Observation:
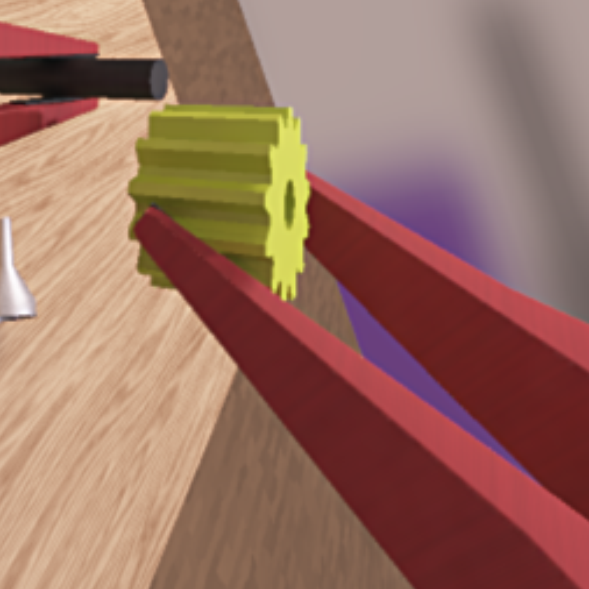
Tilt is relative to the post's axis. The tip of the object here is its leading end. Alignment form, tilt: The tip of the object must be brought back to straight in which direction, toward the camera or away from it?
The tip must be brought back 2.7° away from the camera.
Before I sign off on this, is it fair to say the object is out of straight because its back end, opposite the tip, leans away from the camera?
Yes
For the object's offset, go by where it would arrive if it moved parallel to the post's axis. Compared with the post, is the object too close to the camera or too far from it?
Too close
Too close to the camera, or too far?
Too close.
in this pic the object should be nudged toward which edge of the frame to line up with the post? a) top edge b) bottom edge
a
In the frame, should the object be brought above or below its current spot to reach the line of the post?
Above
